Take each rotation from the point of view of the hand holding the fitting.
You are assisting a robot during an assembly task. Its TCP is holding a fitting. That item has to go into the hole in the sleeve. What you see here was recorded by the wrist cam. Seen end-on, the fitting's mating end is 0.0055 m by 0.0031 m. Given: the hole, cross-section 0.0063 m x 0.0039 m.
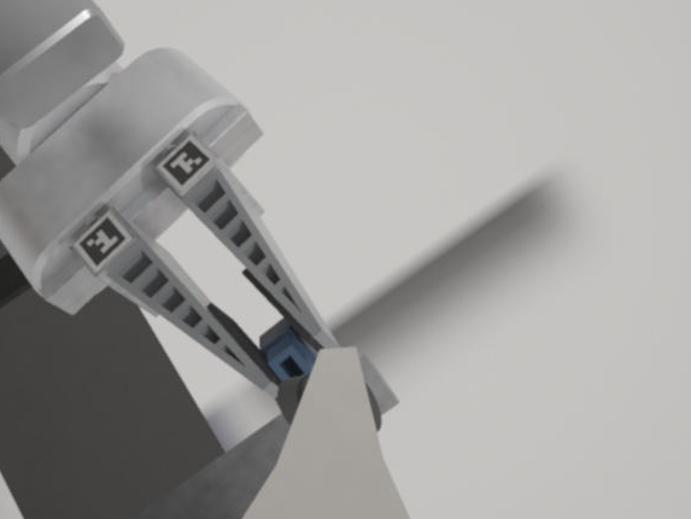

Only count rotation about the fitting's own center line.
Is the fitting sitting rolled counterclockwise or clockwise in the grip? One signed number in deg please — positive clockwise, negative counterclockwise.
-16
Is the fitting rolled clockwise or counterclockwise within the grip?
Counterclockwise
